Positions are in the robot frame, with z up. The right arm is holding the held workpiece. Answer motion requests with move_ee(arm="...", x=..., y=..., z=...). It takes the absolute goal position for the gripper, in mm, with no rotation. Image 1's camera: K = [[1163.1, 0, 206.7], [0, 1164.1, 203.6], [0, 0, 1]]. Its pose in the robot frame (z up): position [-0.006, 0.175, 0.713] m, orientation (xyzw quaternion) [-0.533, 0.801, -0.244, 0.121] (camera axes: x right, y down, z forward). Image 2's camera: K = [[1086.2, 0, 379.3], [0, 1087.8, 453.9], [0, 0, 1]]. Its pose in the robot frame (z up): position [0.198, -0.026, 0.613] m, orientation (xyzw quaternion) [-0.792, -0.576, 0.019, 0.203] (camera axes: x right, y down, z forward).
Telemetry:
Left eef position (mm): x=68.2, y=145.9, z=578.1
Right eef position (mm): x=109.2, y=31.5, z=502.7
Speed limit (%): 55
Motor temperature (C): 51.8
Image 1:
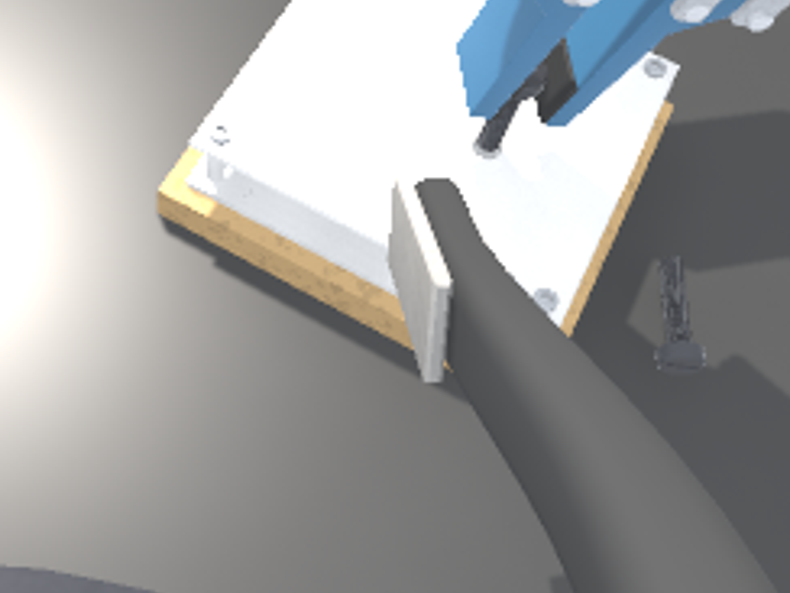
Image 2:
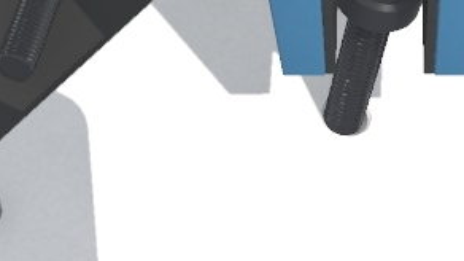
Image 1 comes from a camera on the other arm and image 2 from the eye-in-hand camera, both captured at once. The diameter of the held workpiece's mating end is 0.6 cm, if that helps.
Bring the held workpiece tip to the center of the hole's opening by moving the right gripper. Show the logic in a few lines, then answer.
Now at x=109.2, y=31.5, z=502.7
Move by x=-0.9, y=1.0, z=-0.2
x: 109.2 - 0.9 = 108.3
y: 31.5 + 1.0 = 32.5
z: 502.7 - 0.2 = 502.5
=> move_ee(arm="right", x=108.3, y=32.5, z=502.5)

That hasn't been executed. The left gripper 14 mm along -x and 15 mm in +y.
move_ee(arm="left", x=54.2, y=160.9, z=578.1)

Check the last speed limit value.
55%
